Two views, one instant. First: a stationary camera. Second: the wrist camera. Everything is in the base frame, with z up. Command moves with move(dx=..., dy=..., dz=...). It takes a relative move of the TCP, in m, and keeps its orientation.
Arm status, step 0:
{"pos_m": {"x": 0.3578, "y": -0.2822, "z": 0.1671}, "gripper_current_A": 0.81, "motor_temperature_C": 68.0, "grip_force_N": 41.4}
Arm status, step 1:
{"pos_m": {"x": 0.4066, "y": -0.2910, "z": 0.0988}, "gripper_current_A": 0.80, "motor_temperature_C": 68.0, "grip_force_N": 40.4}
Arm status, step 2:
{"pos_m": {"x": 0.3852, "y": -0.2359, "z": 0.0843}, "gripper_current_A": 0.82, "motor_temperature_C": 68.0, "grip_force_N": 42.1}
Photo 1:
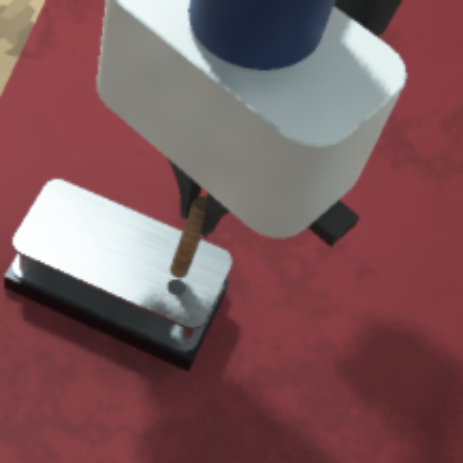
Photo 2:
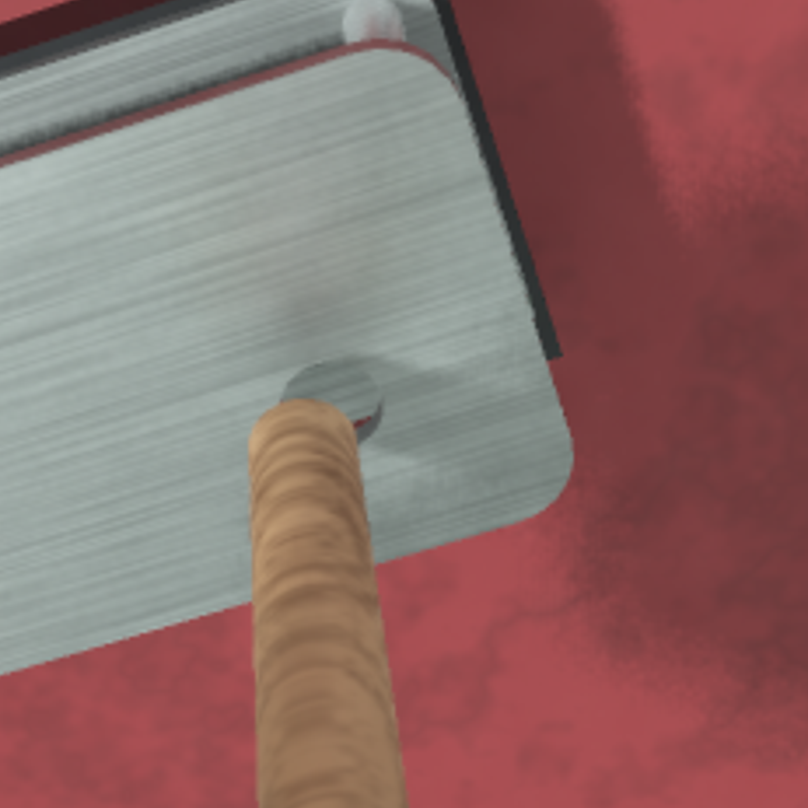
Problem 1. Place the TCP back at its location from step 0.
move(dx=-0.0274, dy=-0.0463, dz=0.0828)
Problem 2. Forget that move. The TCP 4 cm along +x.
move(dx=0.0400, dy=0.0000, dz=0.0000)
